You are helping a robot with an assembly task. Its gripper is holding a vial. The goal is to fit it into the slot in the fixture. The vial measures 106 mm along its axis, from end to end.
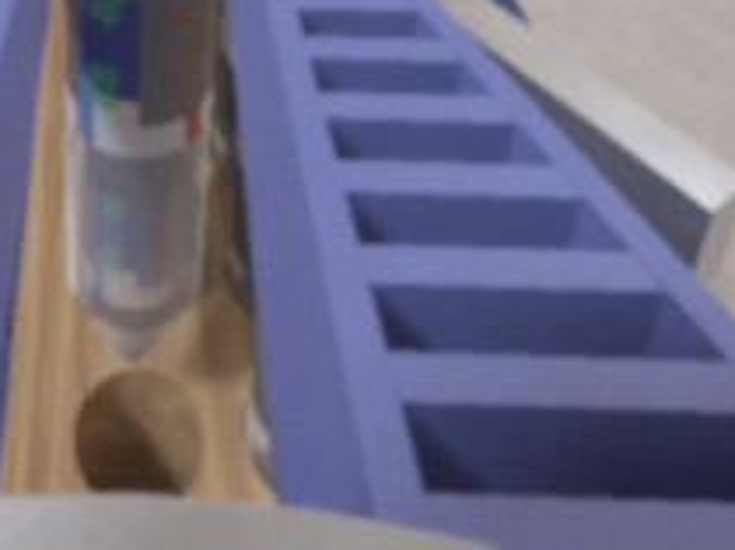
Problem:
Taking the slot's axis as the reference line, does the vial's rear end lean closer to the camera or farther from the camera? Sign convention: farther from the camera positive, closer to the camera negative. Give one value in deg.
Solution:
0
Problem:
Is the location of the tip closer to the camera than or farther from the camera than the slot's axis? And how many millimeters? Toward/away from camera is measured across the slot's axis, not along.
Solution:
3.8 mm farther
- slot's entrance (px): (139, 436)
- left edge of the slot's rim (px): (73, 434)
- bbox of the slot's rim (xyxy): [73, 368, 205, 515]
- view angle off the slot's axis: 30°
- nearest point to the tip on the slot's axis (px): (141, 372)
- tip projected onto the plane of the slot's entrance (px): (131, 411)
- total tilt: 0°
